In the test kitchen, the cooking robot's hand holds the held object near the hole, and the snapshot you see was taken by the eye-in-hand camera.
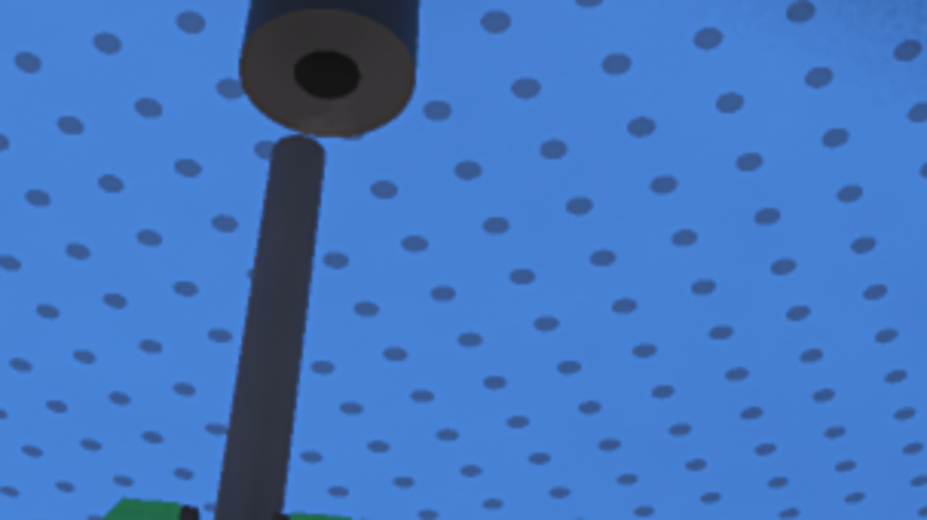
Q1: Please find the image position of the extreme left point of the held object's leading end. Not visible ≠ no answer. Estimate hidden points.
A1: [277, 147]
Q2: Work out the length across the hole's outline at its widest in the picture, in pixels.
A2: 67
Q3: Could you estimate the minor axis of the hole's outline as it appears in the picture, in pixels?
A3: 48
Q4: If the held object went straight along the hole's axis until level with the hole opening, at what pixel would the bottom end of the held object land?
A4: [305, 103]
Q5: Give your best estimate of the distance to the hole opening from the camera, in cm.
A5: 11.6 cm
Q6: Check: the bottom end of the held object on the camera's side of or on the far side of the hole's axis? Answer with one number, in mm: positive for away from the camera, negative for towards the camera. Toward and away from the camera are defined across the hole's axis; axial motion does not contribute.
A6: +3
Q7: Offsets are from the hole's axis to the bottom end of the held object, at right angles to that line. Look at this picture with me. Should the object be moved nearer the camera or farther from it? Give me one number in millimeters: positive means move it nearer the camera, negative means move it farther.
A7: +3 mm
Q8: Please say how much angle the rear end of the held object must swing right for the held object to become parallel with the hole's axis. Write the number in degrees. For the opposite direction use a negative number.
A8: 0
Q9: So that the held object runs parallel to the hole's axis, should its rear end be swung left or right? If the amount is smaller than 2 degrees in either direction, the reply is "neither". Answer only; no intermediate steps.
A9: neither
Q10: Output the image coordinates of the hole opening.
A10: [326, 75]
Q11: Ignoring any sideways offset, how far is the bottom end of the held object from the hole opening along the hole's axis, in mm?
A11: 5 mm
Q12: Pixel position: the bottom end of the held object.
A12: [299, 149]
